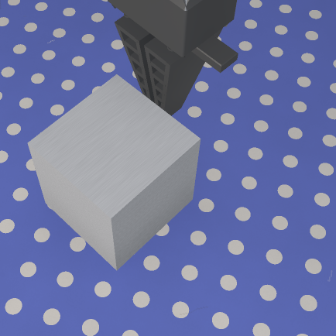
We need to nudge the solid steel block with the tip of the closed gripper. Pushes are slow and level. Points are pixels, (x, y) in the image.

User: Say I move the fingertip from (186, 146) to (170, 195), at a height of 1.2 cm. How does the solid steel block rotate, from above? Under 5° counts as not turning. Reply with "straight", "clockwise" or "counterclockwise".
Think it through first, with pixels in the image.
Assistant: In the image, it goes mostly down.
The center of mass is at (116, 173). Projected to the push's height, it's at (118, 191).
The push's line passes right of the center of mass.
Pushing down, right of the center of mass, turns it clockwise.
Answer: clockwise
